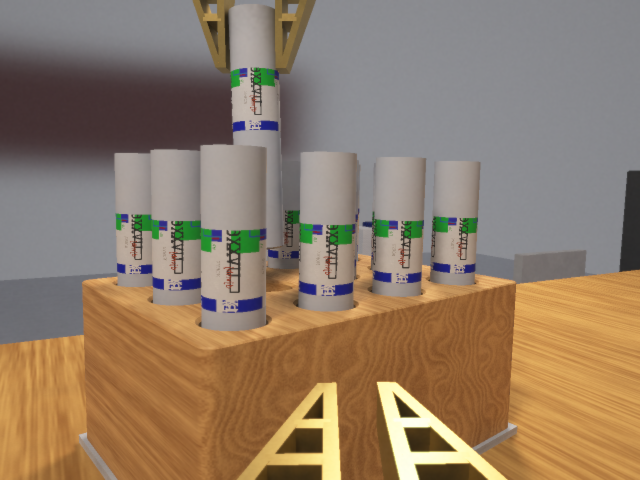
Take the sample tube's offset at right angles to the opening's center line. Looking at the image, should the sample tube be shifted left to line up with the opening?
No
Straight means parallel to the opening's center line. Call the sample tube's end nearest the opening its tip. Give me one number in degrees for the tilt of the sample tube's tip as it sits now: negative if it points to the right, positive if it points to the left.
-2°
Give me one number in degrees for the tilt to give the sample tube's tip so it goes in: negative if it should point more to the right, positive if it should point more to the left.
+2°
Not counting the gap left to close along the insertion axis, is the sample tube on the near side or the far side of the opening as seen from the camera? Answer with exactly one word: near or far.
far
